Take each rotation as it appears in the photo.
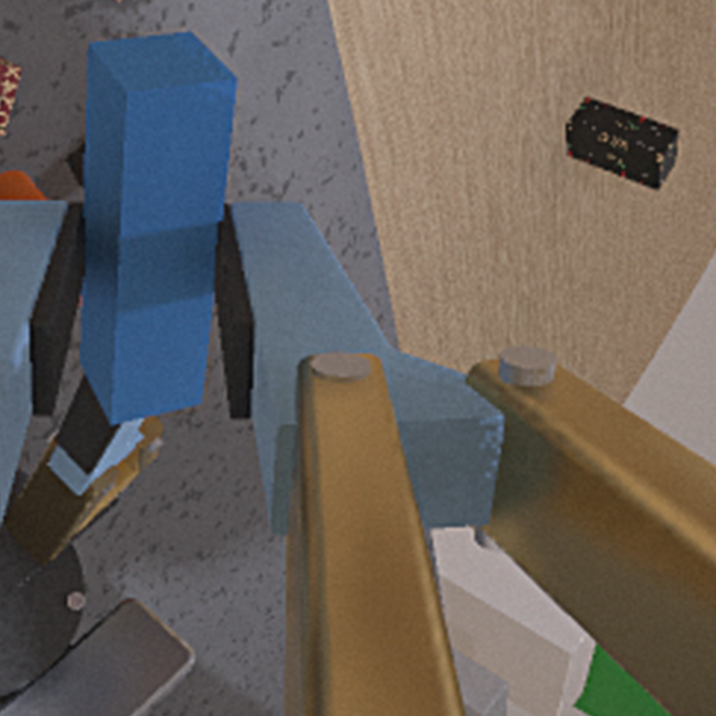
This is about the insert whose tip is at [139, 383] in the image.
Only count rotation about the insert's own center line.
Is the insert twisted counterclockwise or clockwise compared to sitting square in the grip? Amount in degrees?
counterclockwise, 22°

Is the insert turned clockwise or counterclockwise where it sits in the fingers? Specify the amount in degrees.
counterclockwise, 22°
